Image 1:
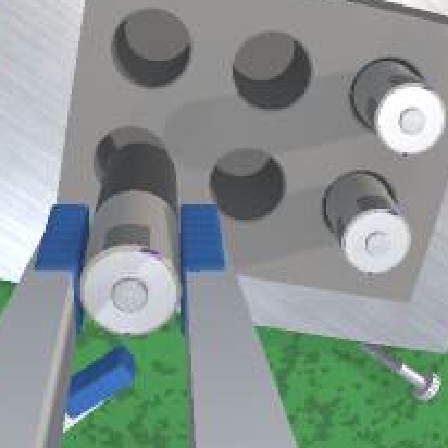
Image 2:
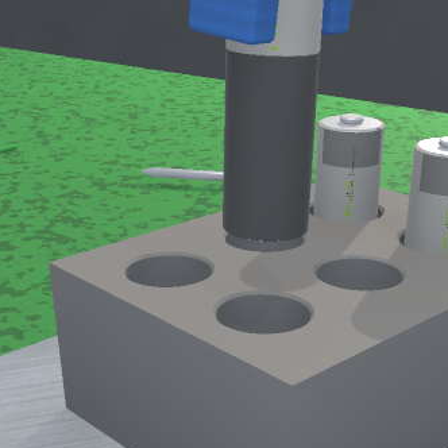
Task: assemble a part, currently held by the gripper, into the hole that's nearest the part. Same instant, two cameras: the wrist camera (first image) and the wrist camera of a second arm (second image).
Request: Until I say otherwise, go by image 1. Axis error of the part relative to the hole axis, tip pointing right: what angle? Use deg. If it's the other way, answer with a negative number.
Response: -3
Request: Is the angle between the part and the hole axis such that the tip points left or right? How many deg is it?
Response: 3° left
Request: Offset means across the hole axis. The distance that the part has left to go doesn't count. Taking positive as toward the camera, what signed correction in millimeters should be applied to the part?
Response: -2.9 mm
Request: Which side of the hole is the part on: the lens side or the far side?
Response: the lens side
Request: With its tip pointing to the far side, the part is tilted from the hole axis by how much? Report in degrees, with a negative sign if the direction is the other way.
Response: +1
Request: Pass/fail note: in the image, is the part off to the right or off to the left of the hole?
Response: Off to the right
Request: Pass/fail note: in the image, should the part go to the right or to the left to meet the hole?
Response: To the left
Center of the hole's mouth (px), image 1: [130, 165]
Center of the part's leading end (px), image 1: [140, 176]
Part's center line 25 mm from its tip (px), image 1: [135, 224]
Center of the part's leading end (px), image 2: [265, 229]
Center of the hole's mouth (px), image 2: [263, 311]
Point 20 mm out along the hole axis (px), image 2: [265, 196]
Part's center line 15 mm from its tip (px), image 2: [269, 137]
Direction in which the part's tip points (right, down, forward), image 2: [-0.04, 0.88, 0.48]
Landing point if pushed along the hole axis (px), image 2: [263, 301]
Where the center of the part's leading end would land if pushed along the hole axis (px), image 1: [144, 156]
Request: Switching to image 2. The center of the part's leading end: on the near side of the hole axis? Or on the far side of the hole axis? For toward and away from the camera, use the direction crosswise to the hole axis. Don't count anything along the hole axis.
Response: Far side
